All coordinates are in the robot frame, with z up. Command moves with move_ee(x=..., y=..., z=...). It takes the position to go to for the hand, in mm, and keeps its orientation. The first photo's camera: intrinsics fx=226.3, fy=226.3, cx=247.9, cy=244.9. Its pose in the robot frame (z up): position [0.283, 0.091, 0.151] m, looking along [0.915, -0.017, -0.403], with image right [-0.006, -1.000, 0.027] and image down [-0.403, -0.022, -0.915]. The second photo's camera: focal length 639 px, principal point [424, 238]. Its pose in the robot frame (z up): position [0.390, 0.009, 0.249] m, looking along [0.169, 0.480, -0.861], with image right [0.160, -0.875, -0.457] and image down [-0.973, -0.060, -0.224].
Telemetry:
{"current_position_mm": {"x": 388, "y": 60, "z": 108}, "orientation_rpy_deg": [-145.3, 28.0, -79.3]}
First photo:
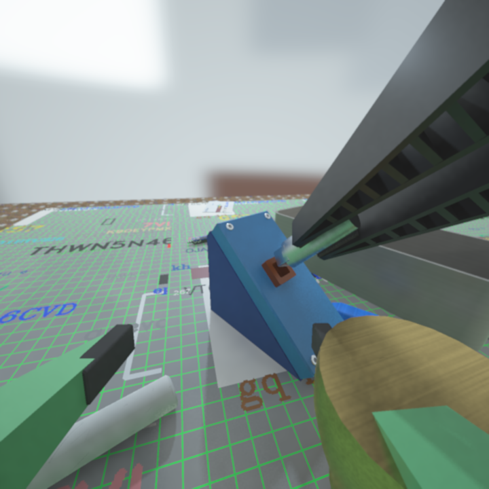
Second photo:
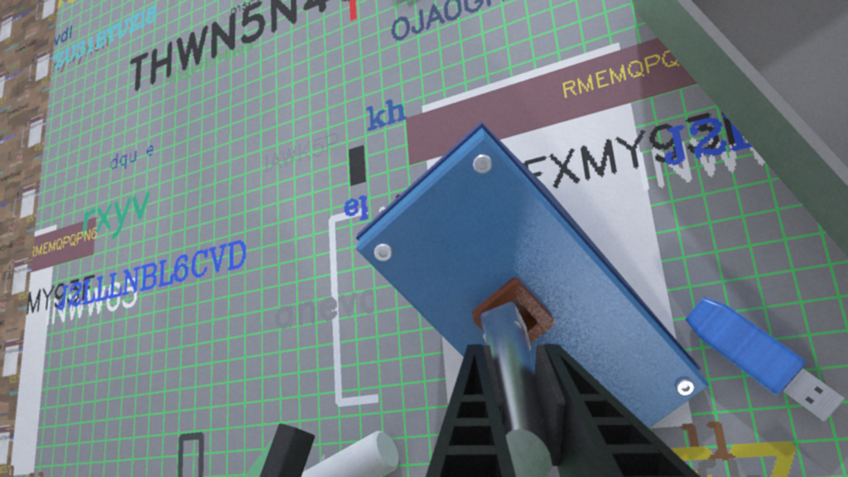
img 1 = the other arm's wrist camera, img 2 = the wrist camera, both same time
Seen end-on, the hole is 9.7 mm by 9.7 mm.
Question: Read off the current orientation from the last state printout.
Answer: [-145.3, 28.0, -79.3]
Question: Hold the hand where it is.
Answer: move_ee(x=388, y=60, z=108)
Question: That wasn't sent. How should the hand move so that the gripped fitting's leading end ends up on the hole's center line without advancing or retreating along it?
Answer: move_ee(x=386, y=57, z=105)
